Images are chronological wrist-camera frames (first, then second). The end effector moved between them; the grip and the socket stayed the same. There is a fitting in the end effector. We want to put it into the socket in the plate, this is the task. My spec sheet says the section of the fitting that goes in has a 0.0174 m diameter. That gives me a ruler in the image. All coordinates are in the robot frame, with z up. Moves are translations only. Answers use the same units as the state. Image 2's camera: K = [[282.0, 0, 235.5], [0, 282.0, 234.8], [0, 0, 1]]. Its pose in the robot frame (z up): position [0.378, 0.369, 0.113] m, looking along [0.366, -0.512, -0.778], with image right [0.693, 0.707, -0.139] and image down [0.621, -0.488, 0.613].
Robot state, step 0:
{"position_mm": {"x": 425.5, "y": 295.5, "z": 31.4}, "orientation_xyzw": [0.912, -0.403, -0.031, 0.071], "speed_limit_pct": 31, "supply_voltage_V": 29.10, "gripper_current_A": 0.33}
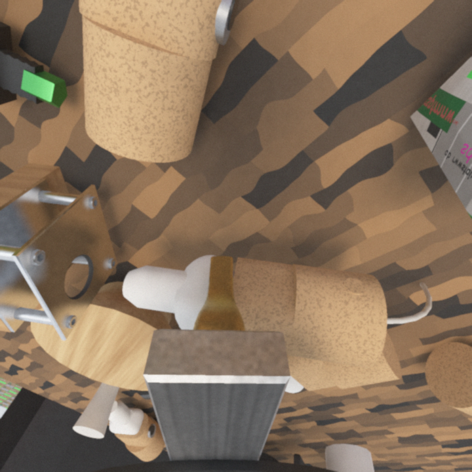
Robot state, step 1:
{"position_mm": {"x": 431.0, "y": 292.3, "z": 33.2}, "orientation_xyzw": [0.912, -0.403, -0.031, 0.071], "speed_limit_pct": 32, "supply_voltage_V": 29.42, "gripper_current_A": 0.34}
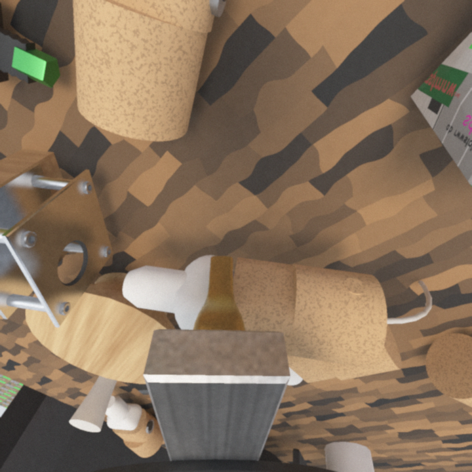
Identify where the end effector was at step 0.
{"x": 425.5, "y": 295.5, "z": 31.4}
